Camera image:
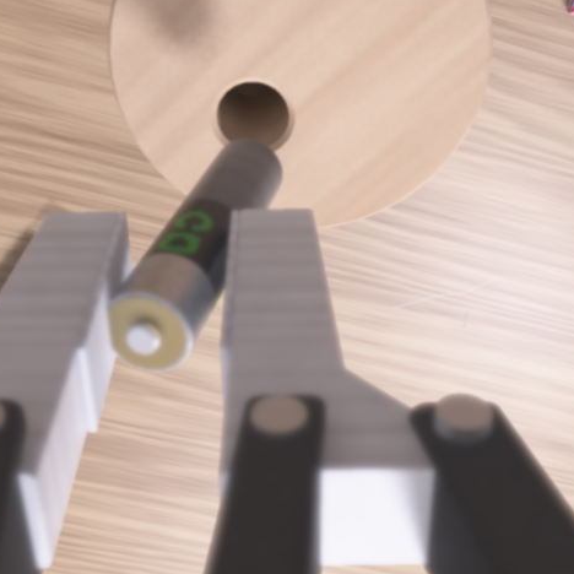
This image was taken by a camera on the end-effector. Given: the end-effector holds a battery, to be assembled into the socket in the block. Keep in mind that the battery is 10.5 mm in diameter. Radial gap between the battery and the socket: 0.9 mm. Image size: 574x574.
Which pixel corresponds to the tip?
[249, 170]

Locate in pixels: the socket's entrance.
[252, 118]

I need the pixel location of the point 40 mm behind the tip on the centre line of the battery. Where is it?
[157, 314]

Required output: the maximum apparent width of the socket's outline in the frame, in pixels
73 px

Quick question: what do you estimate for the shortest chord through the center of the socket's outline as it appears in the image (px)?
68 px

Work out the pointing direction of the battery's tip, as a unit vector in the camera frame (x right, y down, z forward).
[0.23, -0.47, 0.85]

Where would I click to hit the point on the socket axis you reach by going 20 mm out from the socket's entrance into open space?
[249, 168]

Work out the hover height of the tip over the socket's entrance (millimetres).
20 mm

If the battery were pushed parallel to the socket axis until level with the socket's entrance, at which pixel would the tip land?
[252, 119]

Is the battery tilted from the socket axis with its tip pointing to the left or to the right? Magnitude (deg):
Right, 13.5°

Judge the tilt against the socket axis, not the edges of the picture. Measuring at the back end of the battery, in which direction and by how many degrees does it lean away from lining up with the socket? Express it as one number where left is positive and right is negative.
+13.5°

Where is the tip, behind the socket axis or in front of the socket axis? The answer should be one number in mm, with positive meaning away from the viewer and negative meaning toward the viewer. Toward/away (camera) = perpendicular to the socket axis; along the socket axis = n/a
0

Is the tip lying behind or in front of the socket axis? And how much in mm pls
0 mm
